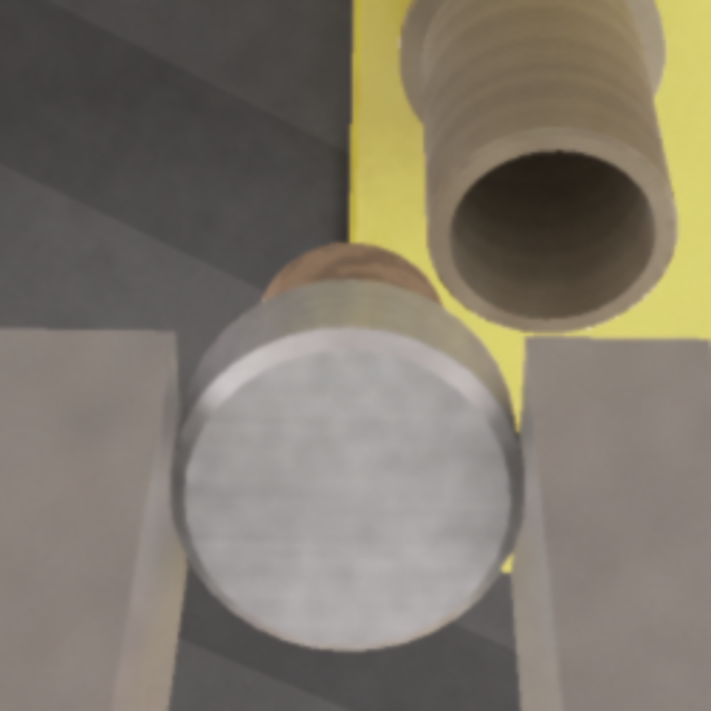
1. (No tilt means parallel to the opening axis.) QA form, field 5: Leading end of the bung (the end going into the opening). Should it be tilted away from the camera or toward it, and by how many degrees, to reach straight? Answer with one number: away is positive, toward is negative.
-16°
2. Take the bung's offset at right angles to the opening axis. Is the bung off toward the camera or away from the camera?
away from the camera
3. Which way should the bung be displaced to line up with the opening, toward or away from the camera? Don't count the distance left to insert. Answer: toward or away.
toward
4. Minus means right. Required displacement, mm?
-15.2 mm
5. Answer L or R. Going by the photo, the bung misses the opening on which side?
L
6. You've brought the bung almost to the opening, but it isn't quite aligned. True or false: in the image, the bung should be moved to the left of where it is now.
False
